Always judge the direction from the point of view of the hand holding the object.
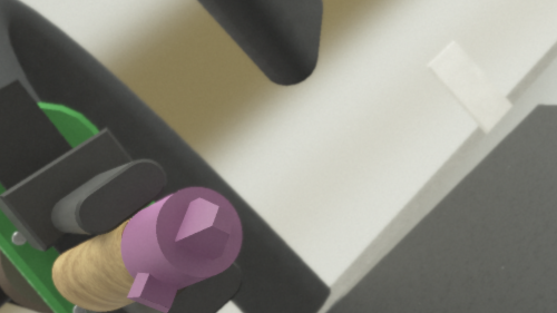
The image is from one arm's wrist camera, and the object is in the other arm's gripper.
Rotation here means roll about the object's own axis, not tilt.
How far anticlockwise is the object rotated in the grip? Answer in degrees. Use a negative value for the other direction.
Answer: -26.3
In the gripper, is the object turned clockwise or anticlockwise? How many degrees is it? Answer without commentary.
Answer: Clockwise, 26.3 degrees
